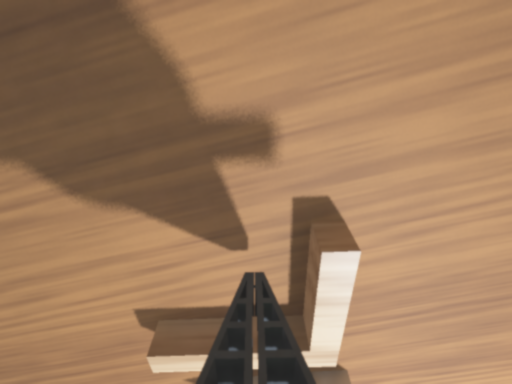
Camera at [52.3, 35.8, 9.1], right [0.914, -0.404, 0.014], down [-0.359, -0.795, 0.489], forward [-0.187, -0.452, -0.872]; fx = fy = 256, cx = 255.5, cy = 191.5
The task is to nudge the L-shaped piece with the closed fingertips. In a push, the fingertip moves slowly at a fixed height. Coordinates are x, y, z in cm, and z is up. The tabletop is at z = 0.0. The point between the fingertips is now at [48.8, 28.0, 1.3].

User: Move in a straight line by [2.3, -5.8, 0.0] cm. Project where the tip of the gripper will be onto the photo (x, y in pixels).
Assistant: [341, 337]

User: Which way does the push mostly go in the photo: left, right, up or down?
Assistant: right

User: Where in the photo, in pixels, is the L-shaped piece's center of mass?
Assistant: [274, 323]

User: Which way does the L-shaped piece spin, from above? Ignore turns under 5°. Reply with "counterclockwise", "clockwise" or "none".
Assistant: clockwise

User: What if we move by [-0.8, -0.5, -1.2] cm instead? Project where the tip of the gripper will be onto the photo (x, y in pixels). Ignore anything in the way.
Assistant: [242, 269]

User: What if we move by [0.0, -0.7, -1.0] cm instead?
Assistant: [260, 271]

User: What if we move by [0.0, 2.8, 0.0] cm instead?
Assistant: [224, 231]
